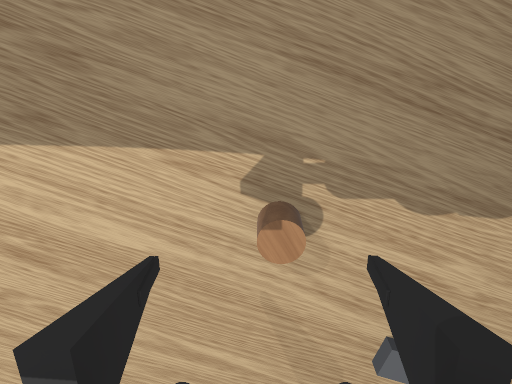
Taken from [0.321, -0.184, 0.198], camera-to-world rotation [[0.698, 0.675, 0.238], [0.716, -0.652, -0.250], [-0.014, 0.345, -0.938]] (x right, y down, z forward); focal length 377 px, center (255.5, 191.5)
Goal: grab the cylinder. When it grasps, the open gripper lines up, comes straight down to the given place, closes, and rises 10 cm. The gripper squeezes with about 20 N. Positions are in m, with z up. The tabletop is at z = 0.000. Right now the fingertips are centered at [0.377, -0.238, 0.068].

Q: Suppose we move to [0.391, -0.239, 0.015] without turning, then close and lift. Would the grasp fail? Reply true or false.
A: false

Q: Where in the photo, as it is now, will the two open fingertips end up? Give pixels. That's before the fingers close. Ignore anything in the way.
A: [201, 228] and [354, 228]

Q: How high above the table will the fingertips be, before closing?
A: 0.015 m

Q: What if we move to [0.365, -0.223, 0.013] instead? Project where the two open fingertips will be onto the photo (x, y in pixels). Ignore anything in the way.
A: [186, 174] and [346, 173]
